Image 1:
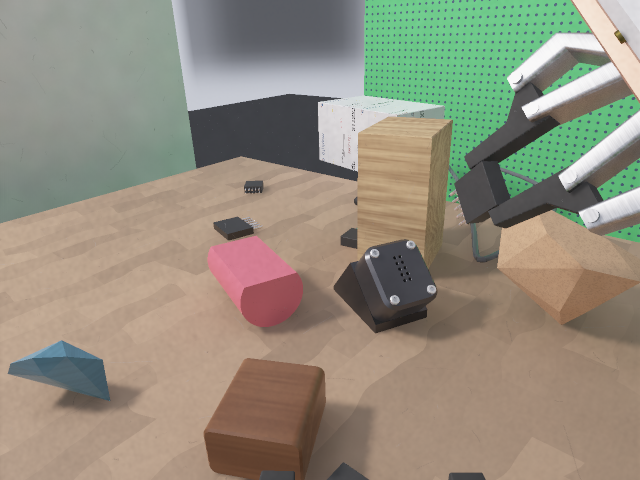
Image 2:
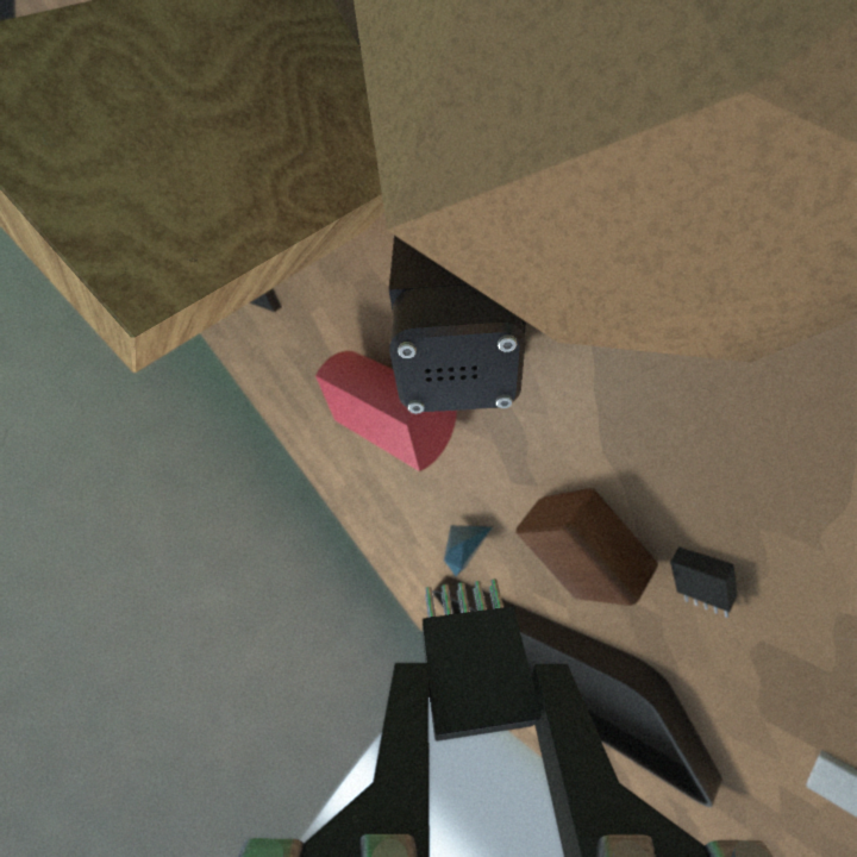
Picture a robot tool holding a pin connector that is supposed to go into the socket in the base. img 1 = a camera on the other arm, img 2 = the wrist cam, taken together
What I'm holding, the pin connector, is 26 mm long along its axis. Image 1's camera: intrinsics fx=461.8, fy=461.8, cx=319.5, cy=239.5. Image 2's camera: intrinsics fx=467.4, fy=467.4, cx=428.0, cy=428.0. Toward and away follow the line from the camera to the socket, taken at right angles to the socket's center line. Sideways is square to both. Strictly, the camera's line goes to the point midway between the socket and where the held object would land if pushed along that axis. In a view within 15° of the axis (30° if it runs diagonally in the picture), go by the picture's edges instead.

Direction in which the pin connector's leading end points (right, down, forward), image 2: [-0.13, -0.75, 0.65]

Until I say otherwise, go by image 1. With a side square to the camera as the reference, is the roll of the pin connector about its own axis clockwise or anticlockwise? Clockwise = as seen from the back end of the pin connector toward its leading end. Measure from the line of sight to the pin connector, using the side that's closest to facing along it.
Clockwise

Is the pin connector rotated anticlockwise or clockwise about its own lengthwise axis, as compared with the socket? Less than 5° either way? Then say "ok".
Clockwise

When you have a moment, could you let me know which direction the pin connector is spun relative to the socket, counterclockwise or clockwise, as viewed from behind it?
Clockwise
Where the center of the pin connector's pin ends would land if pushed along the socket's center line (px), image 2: [452, 376]
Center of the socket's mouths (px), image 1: [402, 268]
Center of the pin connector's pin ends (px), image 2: [460, 587]

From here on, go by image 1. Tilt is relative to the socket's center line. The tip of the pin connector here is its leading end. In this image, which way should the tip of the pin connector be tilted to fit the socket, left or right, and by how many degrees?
Right, 7 degrees

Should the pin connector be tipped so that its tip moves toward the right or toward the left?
Its tip should move toward the right.
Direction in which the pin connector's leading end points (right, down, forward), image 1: [-0.29, 0.33, 0.90]

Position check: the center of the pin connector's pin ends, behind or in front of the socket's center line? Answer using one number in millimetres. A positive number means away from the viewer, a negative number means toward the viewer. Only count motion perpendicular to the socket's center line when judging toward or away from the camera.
-1.0

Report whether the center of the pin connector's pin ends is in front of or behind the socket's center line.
In front
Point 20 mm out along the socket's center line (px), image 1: [417, 252]
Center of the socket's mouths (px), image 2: [451, 374]
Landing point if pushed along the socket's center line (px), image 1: [400, 268]
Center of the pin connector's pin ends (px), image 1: [458, 209]
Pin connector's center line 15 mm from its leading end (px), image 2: [474, 662]

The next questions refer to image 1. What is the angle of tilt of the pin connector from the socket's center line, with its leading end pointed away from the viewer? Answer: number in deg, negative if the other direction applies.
3
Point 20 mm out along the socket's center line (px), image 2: [453, 425]
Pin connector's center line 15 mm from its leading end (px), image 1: [479, 194]
